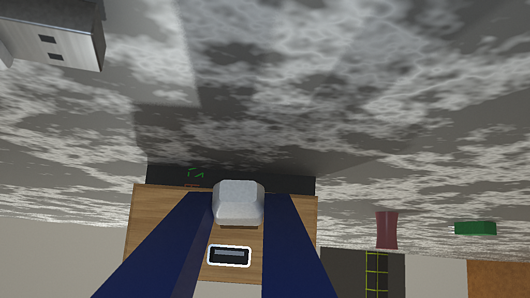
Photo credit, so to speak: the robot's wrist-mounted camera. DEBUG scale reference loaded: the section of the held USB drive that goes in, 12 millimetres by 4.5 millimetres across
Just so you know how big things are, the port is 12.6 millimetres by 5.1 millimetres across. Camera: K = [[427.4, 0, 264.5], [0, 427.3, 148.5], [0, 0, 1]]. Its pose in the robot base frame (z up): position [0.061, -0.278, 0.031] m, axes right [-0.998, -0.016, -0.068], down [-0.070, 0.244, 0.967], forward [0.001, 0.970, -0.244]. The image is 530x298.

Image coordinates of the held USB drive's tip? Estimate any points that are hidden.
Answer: (239, 222)
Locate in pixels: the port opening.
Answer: (229, 255)
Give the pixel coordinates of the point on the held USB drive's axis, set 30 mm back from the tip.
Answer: (238, 191)
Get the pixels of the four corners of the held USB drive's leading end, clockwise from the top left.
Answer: (221, 215), (258, 216), (257, 229), (220, 228)
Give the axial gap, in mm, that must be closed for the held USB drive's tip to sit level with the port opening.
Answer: Unclear when looking along the axis: about 0 to 9 mm. A side view would settle it.
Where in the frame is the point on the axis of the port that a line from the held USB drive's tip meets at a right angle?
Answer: (228, 255)
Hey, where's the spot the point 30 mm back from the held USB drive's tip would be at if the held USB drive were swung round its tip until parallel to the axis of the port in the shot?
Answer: (234, 213)
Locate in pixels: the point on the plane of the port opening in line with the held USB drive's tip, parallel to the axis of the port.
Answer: (239, 223)
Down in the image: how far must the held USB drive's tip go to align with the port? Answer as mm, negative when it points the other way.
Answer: 10
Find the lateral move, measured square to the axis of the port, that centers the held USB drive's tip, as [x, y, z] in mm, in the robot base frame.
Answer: [2.6, 0.0, 10.6]
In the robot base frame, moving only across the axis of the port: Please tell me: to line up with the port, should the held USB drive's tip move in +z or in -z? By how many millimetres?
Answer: +z, 11 mm
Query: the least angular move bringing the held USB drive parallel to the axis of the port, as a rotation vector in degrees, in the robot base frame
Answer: [-11, 0, 1]
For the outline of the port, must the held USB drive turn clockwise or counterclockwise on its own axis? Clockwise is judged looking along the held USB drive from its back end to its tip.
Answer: Clockwise
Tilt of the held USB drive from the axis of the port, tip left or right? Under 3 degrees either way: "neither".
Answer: neither
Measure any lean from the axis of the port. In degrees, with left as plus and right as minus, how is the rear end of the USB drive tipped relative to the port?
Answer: -2°
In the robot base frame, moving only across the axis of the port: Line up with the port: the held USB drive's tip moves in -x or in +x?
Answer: +x
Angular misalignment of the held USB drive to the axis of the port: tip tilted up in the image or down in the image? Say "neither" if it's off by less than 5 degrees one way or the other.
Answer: Down
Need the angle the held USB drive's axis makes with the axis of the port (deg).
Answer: 11 degrees
